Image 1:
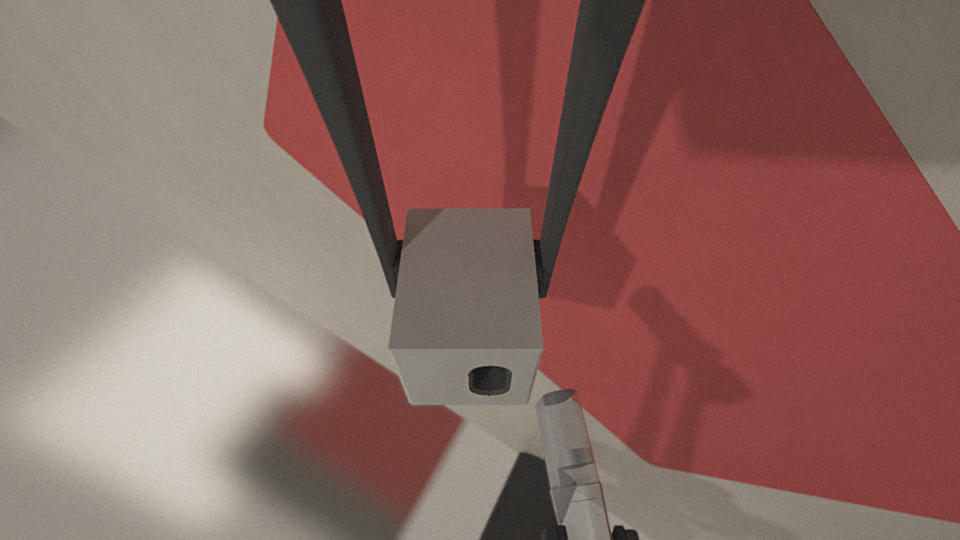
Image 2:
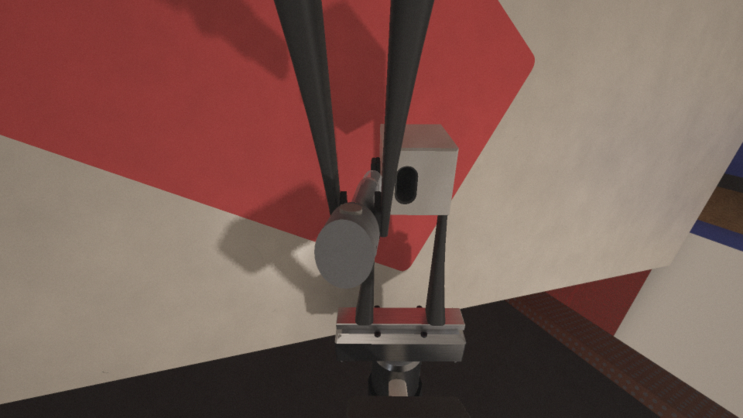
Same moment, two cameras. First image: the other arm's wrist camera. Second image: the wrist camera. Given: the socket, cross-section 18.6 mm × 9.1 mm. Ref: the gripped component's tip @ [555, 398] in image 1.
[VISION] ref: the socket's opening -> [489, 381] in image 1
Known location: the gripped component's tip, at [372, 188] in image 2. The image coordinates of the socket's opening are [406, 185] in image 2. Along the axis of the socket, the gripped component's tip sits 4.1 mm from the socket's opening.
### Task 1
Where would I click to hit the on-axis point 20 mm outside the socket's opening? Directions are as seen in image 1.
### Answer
[491, 465]

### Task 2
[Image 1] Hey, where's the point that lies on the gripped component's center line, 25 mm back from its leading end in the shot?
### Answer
[579, 510]

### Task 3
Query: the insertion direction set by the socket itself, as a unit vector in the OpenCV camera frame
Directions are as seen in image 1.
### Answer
[0.00, -0.81, 0.59]

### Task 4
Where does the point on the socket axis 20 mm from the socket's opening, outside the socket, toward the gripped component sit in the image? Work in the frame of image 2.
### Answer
[410, 204]

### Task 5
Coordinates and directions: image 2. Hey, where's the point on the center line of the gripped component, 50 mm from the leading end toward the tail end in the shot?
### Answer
[353, 233]

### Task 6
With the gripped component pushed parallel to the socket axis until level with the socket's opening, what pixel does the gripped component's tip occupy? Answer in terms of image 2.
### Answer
[372, 184]

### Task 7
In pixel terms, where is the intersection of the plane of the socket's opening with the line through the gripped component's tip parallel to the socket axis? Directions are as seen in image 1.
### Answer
[553, 382]

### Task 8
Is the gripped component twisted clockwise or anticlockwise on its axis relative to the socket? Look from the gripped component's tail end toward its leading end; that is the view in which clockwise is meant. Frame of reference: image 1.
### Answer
clockwise

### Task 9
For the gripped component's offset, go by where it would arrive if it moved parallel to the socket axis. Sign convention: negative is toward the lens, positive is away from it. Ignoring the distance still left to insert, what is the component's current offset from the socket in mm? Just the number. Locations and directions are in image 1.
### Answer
2.1

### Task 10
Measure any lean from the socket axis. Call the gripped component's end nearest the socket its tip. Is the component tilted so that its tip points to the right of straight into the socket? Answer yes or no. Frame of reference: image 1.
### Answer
no

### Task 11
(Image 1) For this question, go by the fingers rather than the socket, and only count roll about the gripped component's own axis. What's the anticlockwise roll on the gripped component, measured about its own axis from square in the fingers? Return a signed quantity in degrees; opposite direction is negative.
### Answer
-4

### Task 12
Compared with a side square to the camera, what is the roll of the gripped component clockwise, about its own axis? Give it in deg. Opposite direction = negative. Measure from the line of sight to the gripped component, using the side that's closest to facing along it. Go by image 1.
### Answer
15

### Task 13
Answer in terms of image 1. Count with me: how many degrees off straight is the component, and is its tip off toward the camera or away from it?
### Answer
7 degrees, toward the camera.

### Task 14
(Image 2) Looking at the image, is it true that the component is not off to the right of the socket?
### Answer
Yes

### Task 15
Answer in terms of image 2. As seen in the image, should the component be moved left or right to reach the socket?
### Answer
Right

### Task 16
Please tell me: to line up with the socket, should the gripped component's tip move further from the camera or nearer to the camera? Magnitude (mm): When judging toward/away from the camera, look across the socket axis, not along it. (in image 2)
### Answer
further, 2.8 mm

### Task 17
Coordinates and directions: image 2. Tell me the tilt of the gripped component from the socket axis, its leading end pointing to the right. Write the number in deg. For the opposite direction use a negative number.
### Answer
7

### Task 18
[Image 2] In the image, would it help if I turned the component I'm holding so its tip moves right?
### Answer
No

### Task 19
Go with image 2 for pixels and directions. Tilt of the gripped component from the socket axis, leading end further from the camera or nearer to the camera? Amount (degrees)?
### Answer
further, 8°

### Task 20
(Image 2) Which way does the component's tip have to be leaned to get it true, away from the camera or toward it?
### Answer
Toward
